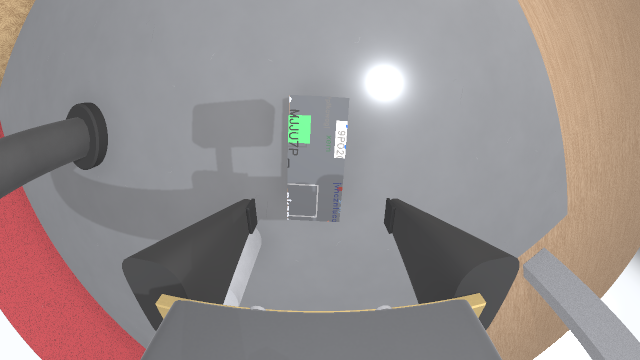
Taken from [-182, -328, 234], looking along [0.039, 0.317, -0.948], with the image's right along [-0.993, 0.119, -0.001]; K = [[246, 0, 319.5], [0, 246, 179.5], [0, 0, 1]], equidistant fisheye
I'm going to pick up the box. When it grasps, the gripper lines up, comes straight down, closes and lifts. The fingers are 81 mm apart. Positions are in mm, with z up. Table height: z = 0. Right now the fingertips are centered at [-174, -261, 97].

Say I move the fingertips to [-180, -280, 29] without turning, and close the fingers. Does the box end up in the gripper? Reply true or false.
true
